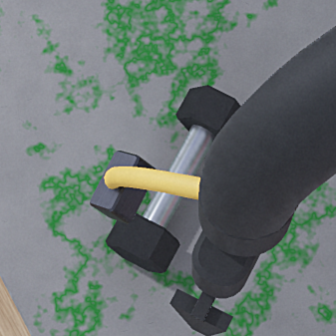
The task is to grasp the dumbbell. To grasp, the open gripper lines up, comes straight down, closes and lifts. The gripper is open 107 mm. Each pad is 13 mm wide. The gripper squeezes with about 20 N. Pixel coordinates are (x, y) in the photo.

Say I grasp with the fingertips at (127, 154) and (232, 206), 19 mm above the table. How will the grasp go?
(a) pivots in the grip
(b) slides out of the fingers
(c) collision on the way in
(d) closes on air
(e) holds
e
